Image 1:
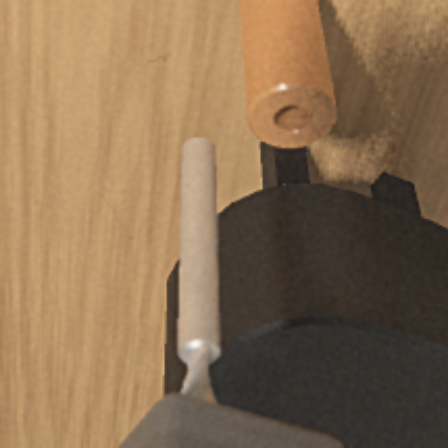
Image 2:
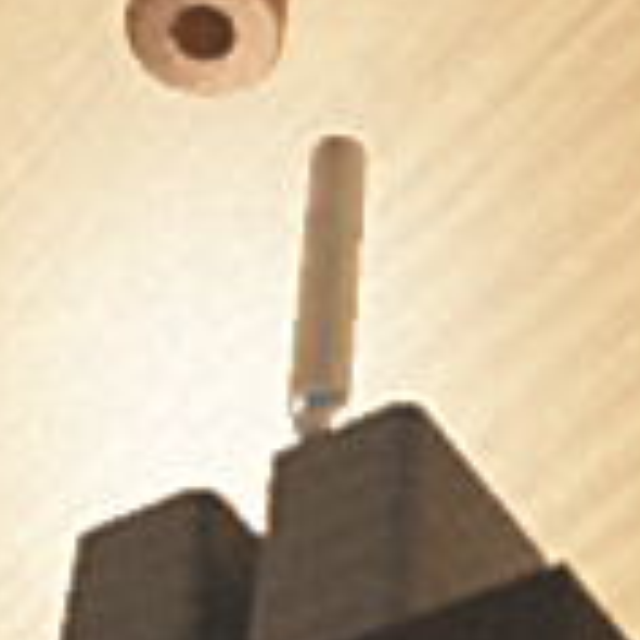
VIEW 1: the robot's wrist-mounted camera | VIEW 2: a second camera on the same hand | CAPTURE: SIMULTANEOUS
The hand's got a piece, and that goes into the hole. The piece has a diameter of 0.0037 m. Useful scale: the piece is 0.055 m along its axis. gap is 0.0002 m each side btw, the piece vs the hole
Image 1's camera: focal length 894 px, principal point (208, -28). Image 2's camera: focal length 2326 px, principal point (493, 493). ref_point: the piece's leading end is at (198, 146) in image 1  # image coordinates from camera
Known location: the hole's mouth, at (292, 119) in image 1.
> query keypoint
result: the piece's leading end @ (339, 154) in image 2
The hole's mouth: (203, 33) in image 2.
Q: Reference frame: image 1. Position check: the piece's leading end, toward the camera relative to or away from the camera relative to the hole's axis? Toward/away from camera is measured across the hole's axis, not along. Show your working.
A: Image 1: leading end at (198, 146), hole at (292, 119)
Image 2: leading end at (339, 154), hole at (203, 33)
Let g be the gap along the axis, d the offset away from image 1's camera, and s the offset to the right in image 1
s ≈ -10.5 mm
In image 1 it looks 1.9 mm out along the axis: 0.71 g + 0.7 d + 0.05 s = 1.9
In image 2 it looks 5.9 mm out along the axis: 0.56 g - 0.79 d - 0.24 s = 5.9
Solving: g = 4.5 mm, d = -1.1 mm
=> toward

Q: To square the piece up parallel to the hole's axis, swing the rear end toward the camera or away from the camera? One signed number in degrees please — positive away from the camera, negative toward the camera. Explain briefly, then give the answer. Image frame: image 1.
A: Leading end at (198, 146)
20 mm back along its center line: (199, 310)
If it were straight, that would be at (199, 310)
The difference has a component of 0.0 px toward the camera
At about 6.51 px/mm, that's 0.0 / 6.51 = 0.0 mm
Its rear end leans asin(0.0 / 20) = 0° that way
=> 0

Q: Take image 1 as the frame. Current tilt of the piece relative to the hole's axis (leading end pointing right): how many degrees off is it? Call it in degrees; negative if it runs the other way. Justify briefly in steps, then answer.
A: Leading end at (198, 146)
20 mm back along its center line: (199, 310)
If it were straight, that would be at (199, 310)
The difference has a component of 0.0 px left
At about 10.98 px/mm, that's 0.0 / 10.98 = 0.0 mm
Its rear end leans asin(0.0 / 20) = 0° that way
=> 0

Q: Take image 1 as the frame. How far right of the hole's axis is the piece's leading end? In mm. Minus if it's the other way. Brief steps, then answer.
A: Leading end at (198, 146), hole at (292, 119)
Gap along the axis ≈ 4.5 mm
Pushed straight in, it lands at (198, 117)
Its miss has a component of 92.9 px left
Scale that way ≈ 8.83 px/mm
Offset = 92.9 / 8.83 = 10.5 mm
=> -10.5
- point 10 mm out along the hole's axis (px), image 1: (300, 187)
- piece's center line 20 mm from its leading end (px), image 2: (322, 359)
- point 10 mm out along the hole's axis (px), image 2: (188, 125)
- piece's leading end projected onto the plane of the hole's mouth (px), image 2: (342, 113)
